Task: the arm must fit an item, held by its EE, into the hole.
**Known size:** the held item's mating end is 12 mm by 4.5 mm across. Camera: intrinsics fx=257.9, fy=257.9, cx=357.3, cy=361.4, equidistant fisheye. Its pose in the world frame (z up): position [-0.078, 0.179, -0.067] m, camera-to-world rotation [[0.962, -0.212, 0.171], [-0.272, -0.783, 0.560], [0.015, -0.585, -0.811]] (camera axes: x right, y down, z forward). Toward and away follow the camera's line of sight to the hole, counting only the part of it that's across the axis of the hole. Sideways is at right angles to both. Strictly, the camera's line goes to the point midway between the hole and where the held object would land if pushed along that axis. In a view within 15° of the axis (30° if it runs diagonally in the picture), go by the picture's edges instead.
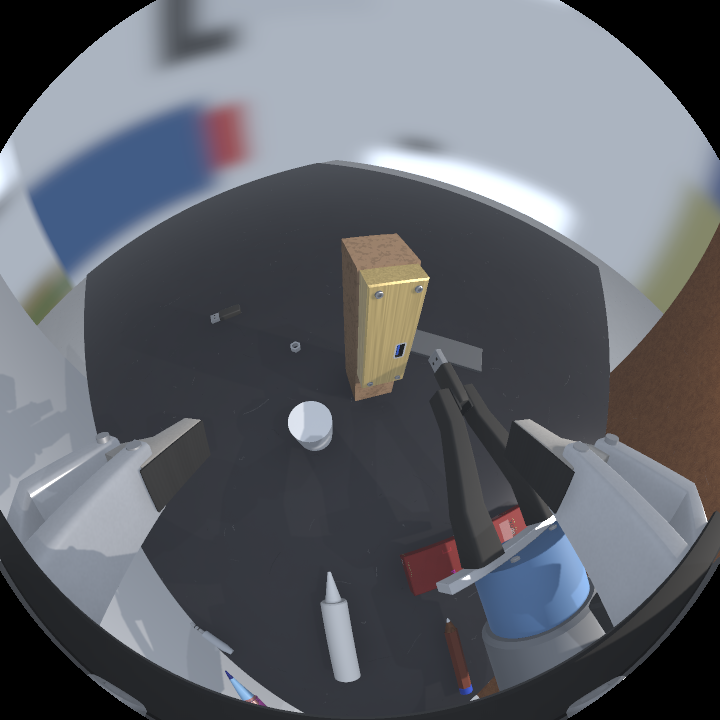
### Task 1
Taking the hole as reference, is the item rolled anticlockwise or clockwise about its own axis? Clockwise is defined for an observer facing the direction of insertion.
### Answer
clockwise

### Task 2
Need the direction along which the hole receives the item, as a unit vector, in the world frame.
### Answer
[0.00, 1.00, 0.00]

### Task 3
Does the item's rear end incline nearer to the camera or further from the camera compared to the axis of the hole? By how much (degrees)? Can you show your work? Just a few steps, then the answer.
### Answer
Leading end at (433, 354)
30 mm back along its center line: (453, 391)
If it were straight, that would be at (453, 391)
The difference has a component of 0.7 px further from the camera
At about 0.53 px/mm, that's 0.7 / 0.53 = 1.3 mm
Its rear end leans asin(1.3 / 30) = 2° that way, so its leading end points nearer to the camera
Answer: 2 degrees further

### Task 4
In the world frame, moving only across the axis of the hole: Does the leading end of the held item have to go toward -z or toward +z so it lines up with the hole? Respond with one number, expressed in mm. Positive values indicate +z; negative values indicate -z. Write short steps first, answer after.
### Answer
Move to the right ≈ -18.8 mm, along [0.89, 0.00, 0.46]
Move further from the camera ≈ -20.8 mm, along [0.46, 0.00, -0.89]
z: -18.8 × 0.46 + -20.8 × -0.89 = 9.9 mm
Answer: 9.9

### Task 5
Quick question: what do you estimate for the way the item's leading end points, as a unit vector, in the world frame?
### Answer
[-0.02, 1.00, 0.04]

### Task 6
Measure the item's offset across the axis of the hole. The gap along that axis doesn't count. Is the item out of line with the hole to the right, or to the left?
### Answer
right

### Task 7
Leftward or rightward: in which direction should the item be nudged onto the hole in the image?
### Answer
Leftward

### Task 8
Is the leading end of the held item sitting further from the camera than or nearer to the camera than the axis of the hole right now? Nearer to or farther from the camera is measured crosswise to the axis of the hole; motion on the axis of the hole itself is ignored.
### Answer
further

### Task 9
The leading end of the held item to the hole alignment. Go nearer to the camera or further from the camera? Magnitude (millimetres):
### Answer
20.8 mm nearer

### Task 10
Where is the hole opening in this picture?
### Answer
(399, 350)

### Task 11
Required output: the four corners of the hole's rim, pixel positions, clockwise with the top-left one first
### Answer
(397, 345), (405, 343), (402, 356), (394, 357)

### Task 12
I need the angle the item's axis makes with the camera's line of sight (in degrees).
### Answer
64

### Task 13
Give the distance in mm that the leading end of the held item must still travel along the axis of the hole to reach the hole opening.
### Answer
2.0 mm

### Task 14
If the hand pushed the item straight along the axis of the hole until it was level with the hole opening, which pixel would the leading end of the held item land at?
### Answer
(432, 352)
